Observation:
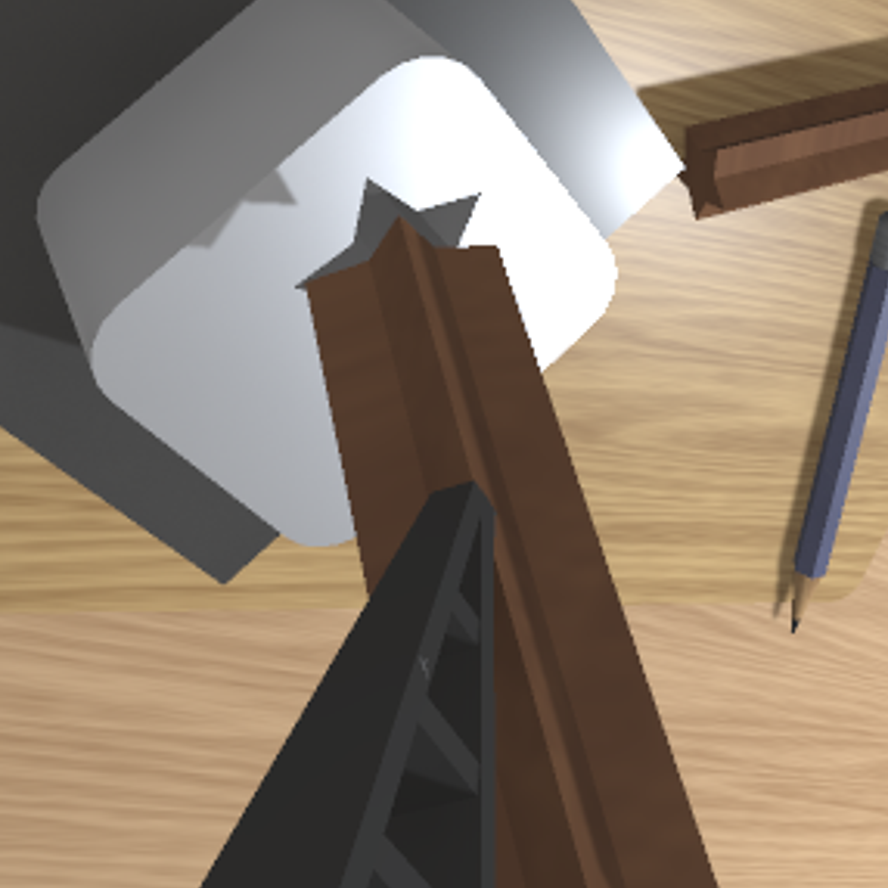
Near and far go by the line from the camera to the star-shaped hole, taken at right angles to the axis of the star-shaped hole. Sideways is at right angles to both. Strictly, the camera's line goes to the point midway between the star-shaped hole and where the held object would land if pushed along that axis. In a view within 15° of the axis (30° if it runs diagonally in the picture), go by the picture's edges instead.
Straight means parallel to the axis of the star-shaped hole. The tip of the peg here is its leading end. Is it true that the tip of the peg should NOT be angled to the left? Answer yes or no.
no

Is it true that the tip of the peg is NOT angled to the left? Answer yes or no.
yes

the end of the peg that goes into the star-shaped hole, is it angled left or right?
right

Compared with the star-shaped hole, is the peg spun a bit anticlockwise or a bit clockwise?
clockwise

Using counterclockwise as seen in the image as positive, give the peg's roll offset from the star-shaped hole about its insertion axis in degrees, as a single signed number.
-10

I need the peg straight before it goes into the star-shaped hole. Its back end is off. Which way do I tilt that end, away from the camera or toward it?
Toward the camera.

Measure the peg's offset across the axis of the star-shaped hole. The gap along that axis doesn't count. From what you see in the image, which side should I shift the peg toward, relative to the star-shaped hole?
The right

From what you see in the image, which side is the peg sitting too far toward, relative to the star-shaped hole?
The left

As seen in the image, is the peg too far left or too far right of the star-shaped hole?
Too far left

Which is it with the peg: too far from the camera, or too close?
Too close to the camera, 10.4 mm.

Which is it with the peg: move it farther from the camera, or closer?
Move it farther from the camera, 10.4 mm.
